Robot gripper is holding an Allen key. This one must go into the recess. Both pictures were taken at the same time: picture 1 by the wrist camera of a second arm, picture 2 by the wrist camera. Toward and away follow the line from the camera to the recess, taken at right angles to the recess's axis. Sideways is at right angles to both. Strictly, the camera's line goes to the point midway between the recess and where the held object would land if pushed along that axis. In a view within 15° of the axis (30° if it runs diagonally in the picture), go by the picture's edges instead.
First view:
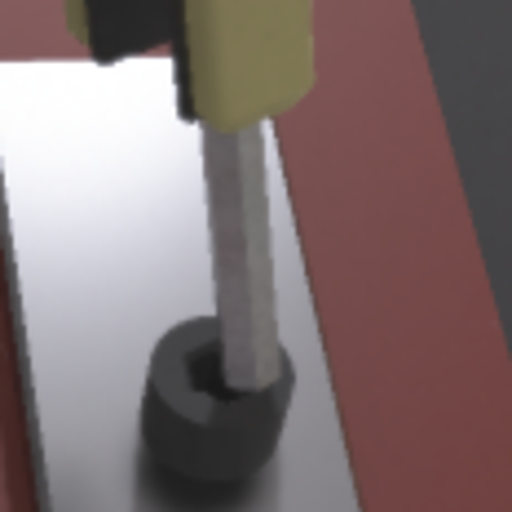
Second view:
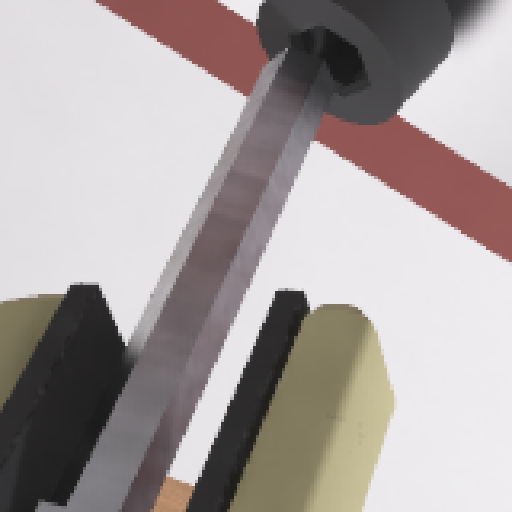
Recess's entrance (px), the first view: [222, 371]
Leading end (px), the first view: [251, 376]
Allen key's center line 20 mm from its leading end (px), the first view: [235, 184]
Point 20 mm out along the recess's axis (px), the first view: [259, 219]
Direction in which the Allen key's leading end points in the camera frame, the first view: [0.18, 0.78, 0.60]
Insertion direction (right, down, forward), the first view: [-0.01, 0.58, 0.81]
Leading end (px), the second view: [302, 72]
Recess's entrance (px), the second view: [329, 59]
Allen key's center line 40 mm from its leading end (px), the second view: [115, 475]
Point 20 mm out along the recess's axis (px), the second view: [162, 226]
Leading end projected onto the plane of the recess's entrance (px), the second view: [308, 66]
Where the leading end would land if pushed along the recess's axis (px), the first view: [249, 383]
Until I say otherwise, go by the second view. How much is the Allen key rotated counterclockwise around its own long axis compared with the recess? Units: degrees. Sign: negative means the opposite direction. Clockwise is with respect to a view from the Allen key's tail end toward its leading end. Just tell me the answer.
3.1
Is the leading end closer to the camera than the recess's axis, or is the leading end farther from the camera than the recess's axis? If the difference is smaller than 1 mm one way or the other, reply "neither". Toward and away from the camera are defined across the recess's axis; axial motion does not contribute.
Farther
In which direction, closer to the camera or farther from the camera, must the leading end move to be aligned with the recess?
Closer
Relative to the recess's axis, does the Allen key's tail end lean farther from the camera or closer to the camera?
Closer
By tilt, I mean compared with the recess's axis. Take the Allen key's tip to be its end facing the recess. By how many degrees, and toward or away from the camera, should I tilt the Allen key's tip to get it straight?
15.2 degrees, toward the camera.
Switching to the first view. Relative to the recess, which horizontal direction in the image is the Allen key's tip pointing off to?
Right
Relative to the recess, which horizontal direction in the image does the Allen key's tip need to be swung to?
Left
